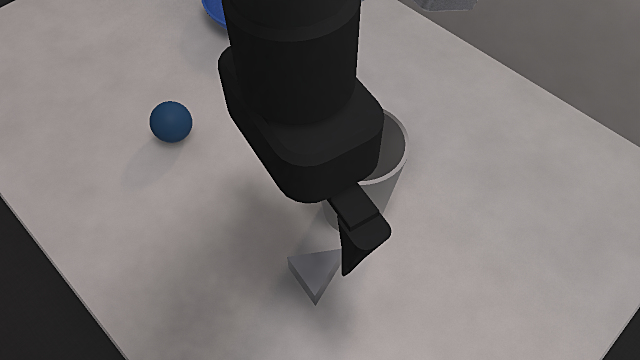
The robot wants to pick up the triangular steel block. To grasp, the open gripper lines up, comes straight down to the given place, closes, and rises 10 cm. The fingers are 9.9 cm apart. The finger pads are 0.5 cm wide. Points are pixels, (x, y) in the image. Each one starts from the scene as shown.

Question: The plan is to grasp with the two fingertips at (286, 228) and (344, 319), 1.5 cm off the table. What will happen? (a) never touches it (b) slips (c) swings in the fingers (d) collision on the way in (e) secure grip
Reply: e

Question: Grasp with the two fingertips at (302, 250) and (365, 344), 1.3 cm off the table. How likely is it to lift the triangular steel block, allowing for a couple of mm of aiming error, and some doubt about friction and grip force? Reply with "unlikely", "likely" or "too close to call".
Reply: likely

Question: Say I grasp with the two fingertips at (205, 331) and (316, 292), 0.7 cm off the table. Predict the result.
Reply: A finger hits the triangular steel block on the way in.
